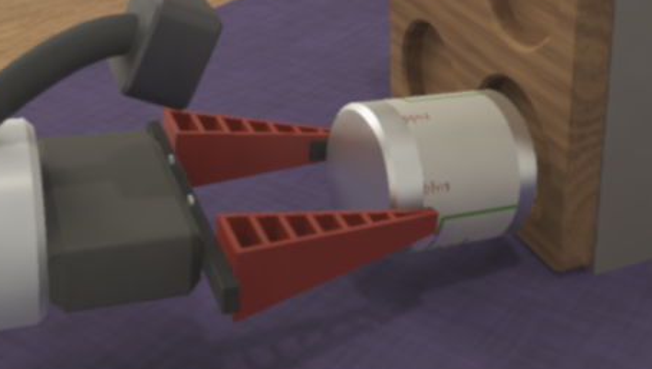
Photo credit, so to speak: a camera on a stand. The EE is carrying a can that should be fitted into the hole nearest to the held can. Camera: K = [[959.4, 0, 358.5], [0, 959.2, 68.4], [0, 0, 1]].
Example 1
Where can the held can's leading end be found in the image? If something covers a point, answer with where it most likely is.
(496, 161)
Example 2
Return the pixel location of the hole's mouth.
(508, 149)
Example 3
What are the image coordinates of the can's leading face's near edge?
(535, 154)
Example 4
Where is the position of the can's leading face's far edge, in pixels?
(462, 168)
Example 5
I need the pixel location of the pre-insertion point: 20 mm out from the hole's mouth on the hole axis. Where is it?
(468, 157)
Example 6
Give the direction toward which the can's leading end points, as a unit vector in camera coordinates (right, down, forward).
[0.90, -0.08, 0.43]
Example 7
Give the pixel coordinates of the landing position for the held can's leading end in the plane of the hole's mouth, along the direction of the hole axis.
(517, 157)
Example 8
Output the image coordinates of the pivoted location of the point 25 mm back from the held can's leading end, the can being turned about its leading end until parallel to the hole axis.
(445, 173)
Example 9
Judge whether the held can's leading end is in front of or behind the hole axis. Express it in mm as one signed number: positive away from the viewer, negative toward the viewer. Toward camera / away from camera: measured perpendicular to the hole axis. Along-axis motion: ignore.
-6.8
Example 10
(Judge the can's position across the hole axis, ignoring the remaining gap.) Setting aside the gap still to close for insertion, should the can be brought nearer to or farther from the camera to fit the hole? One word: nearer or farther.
farther
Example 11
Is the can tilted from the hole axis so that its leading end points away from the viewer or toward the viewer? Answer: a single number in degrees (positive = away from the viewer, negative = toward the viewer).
+6
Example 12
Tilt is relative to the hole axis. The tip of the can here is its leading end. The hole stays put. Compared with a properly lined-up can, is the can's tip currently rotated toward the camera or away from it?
The tip is rotated 6° away from the camera.
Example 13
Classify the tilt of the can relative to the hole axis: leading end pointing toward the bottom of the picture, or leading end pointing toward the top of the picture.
Down
